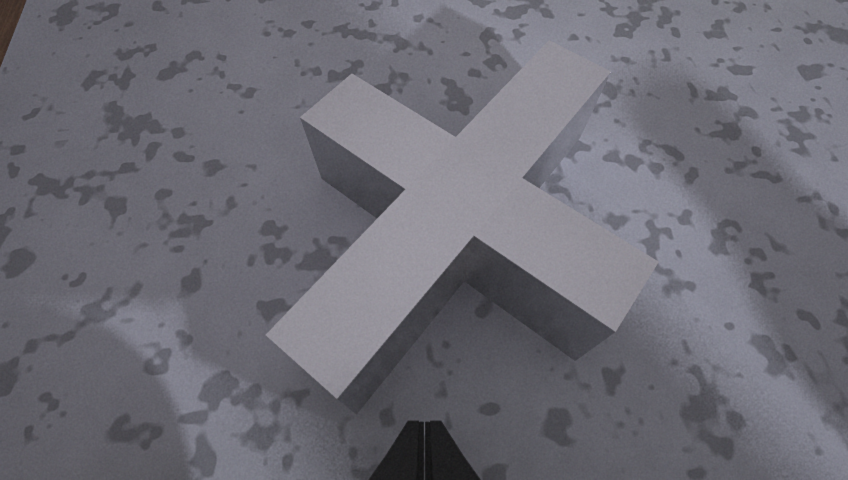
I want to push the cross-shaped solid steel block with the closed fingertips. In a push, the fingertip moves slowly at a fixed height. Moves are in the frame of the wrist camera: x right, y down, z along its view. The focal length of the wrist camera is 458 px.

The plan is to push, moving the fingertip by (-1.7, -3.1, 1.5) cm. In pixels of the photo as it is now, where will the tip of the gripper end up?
(365, 315)

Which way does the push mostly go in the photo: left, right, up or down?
up

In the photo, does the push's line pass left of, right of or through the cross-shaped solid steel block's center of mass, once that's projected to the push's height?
Left of it

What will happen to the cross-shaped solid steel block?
It slides, and turns clockwise by about 15° (seen from above).

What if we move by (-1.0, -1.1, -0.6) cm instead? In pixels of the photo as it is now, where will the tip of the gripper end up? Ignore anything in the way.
(386, 409)

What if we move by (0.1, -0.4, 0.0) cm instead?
(428, 426)

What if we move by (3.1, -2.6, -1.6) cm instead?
(559, 358)
